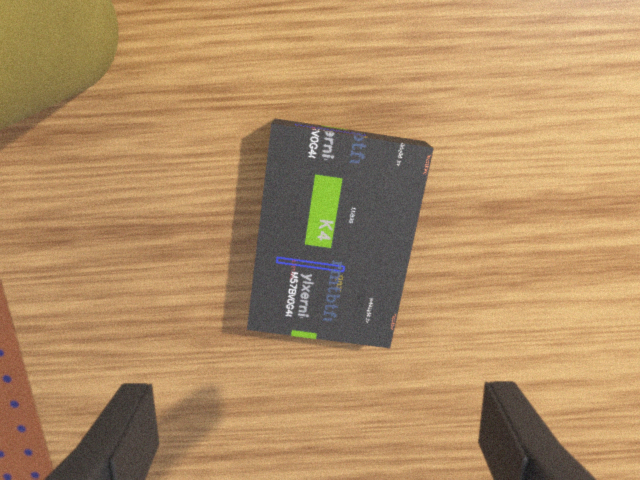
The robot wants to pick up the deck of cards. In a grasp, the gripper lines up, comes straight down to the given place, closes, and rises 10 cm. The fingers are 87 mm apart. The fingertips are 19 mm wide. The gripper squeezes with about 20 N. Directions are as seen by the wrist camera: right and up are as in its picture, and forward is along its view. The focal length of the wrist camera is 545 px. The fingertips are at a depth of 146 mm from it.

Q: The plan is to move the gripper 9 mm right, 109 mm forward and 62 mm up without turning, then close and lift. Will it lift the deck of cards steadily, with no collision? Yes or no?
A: Yes
